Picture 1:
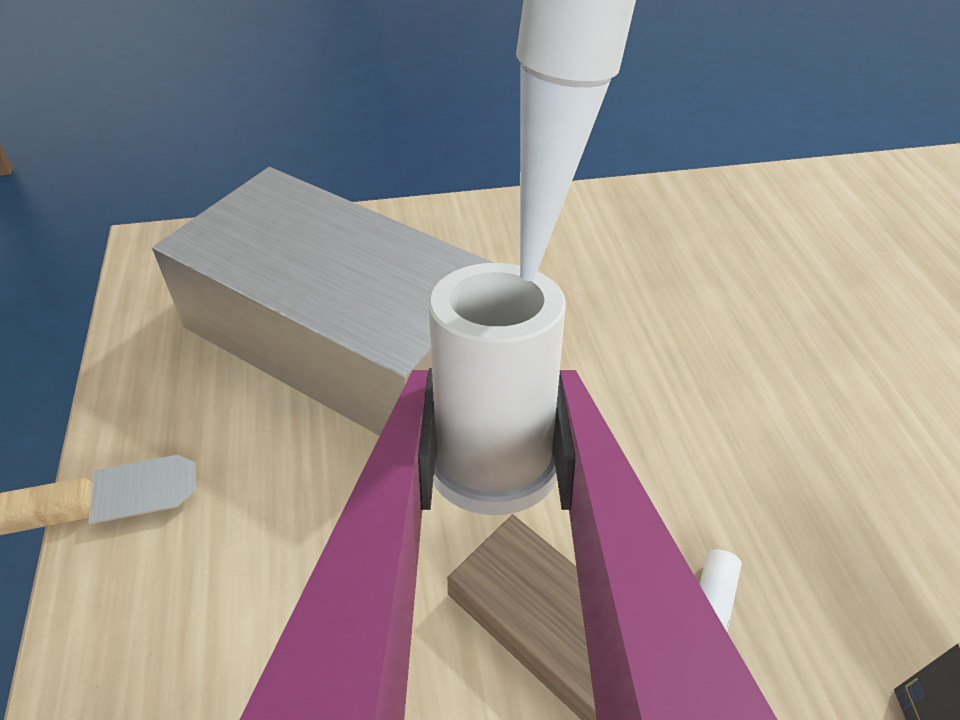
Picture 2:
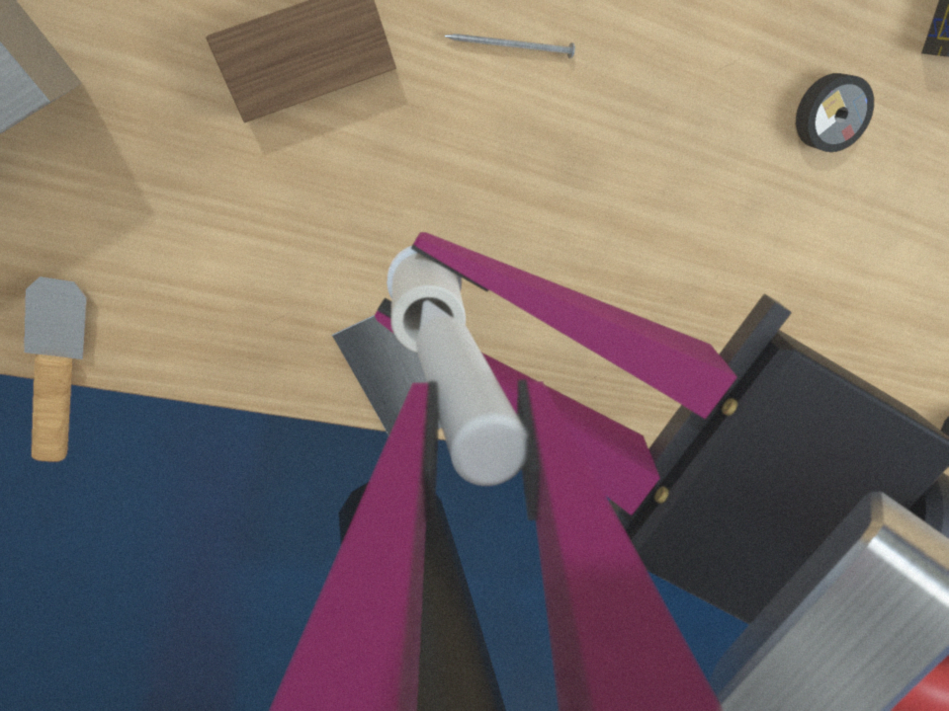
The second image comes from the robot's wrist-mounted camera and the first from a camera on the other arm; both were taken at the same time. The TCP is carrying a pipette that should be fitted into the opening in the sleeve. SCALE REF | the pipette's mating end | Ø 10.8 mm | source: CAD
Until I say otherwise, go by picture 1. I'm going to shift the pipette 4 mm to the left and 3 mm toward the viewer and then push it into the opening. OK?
No. Swing the pipette's tail end 6° to the left, pivoting on its tip. Then make that move, and slide it straight in.
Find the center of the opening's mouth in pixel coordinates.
[496, 298]
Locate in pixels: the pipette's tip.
[527, 276]
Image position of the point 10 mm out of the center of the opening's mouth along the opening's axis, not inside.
[497, 236]
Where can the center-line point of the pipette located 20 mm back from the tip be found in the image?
[551, 146]
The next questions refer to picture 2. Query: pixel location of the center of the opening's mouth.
[428, 321]
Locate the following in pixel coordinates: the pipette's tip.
[427, 304]
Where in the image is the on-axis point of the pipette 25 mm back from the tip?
[440, 334]
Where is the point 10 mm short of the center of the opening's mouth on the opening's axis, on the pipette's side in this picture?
[430, 336]
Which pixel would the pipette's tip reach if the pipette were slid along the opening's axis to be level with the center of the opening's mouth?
[426, 302]
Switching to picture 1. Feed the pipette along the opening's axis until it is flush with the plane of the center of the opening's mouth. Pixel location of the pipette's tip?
[526, 286]
